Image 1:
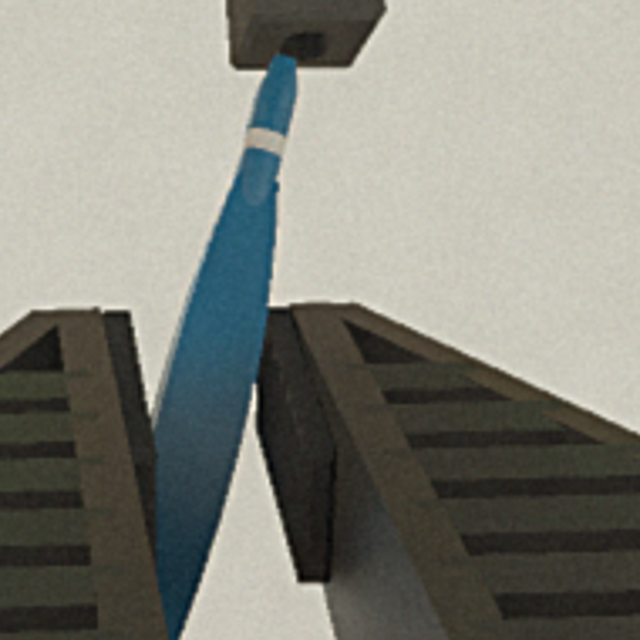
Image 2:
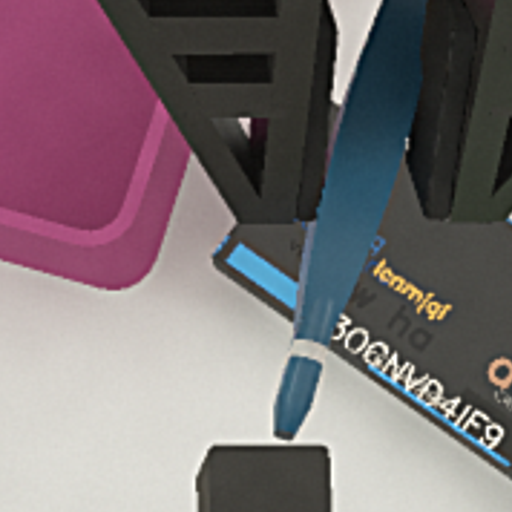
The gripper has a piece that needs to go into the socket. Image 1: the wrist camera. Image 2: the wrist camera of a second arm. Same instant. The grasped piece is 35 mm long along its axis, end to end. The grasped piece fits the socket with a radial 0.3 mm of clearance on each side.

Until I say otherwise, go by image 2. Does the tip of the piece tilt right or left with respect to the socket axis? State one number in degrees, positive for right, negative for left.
-18

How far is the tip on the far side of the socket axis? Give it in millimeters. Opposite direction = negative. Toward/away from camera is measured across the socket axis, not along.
-0.6

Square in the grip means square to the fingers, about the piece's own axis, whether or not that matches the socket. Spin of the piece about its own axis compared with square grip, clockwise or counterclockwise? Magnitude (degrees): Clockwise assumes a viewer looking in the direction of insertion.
0°

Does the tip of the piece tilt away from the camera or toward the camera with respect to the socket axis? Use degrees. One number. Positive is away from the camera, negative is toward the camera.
-2
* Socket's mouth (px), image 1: (306, 46)
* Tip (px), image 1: (283, 63)
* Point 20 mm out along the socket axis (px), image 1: (337, 398)
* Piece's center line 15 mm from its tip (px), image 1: (221, 316)
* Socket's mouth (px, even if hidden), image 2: (259, 457)
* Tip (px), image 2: (284, 435)
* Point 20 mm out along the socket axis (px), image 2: (248, 166)
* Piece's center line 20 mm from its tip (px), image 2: (362, 156)
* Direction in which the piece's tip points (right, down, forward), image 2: [-0.29, 0.93, -0.23]
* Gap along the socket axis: 1.3 mm
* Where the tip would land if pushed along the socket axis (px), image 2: (285, 455)
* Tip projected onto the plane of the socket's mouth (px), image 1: (281, 42)

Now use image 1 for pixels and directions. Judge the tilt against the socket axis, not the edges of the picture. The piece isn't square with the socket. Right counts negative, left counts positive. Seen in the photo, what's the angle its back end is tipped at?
17°

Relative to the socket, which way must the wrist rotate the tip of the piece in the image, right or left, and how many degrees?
Left, 17 degrees
